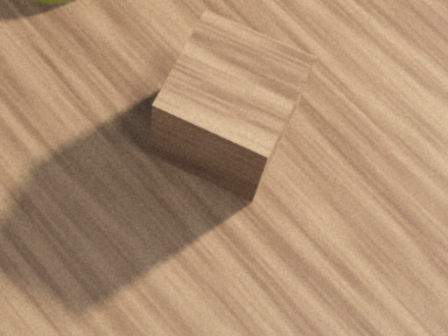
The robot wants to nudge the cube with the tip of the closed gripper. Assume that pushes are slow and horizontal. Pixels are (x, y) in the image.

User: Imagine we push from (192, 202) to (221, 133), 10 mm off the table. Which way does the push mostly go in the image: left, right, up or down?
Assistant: up

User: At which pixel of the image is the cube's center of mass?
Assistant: (229, 108)

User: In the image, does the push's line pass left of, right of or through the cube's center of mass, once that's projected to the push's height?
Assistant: Through it

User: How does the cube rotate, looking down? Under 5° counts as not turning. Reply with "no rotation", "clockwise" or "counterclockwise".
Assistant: no rotation
